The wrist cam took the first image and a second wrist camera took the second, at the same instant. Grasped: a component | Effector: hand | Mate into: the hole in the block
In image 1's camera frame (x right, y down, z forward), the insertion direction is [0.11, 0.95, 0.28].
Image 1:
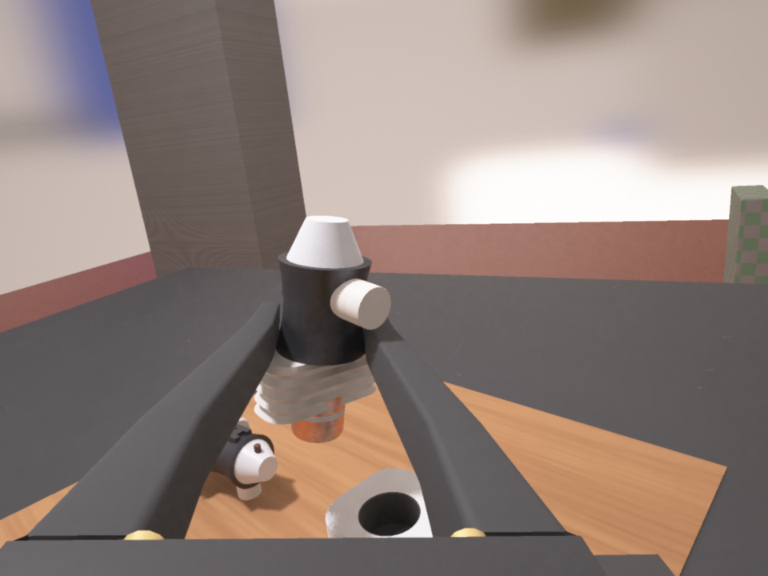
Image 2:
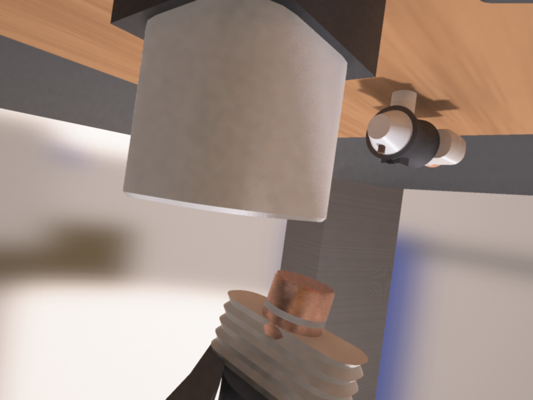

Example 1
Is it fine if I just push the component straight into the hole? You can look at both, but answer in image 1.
Not yet. Tilt the component's rear end 11° left, pivoting on its tip. Shift the component 1.7 cm right and 2.2 cm towards the camera. Then guide it straight in.
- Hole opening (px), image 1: (389, 512)
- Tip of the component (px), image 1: (317, 429)
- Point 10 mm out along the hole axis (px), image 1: (385, 481)
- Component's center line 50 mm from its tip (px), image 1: (325, 268)
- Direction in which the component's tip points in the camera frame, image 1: [-0.08, 0.96, 0.26]
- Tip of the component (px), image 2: (305, 281)
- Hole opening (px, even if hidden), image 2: (236, 210)
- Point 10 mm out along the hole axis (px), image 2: (228, 262)
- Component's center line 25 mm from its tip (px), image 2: (273, 376)
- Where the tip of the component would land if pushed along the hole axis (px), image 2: (314, 218)
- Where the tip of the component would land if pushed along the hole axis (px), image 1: (324, 474)
